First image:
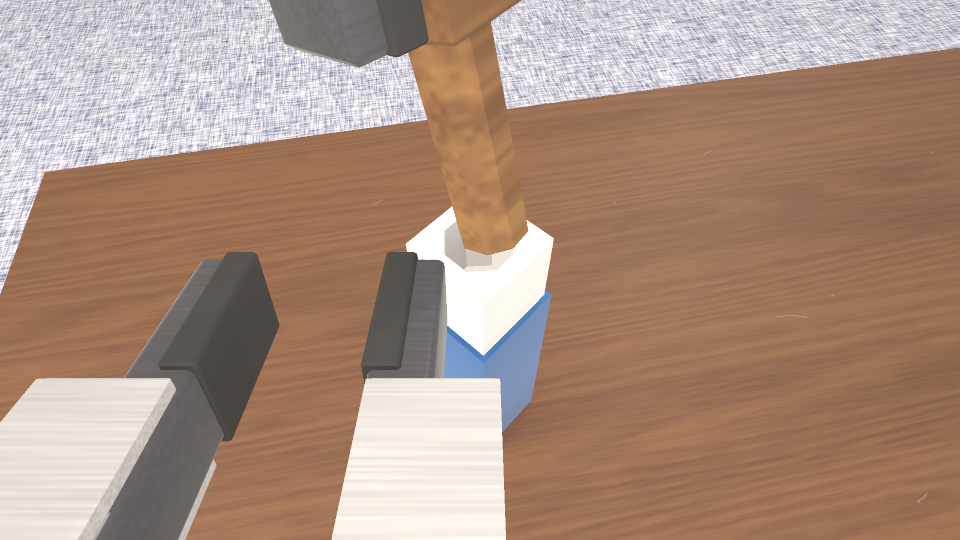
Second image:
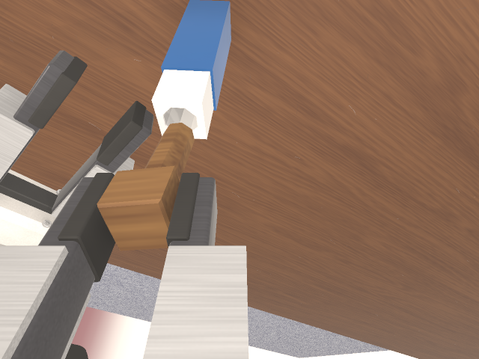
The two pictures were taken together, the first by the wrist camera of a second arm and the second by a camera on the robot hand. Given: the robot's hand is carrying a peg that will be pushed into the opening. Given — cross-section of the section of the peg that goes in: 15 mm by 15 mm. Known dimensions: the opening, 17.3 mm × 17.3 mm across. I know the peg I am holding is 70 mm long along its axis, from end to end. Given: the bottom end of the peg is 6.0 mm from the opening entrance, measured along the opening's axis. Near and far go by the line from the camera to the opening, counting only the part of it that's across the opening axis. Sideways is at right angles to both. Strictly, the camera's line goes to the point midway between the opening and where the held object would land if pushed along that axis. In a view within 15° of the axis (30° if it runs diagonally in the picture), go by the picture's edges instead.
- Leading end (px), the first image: (494, 234)
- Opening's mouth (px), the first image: (479, 240)
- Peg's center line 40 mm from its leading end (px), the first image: (455, 66)
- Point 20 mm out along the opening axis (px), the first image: (479, 183)
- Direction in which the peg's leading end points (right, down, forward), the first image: [0.20, 0.73, 0.65]
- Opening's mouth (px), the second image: (180, 121)
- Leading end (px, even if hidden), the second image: (179, 135)
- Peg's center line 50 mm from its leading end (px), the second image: (154, 193)
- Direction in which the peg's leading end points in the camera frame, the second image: [0.05, -0.58, 0.82]
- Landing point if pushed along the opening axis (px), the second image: (182, 127)
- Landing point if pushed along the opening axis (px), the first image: (494, 249)
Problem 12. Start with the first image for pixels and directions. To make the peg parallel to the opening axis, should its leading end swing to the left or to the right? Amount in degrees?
Left, 11 degrees
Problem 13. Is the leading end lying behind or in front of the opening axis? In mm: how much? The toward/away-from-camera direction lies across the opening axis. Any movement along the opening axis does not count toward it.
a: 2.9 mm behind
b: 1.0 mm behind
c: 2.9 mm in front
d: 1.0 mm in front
c
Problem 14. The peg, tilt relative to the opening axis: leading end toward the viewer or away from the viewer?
Toward
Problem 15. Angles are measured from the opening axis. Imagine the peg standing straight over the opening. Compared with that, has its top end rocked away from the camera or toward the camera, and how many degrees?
Away from the camera, 14 degrees.
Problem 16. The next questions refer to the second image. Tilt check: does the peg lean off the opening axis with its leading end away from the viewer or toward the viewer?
Away
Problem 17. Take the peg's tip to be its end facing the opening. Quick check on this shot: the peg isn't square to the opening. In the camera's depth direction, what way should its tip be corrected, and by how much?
Toward the camera, 17°
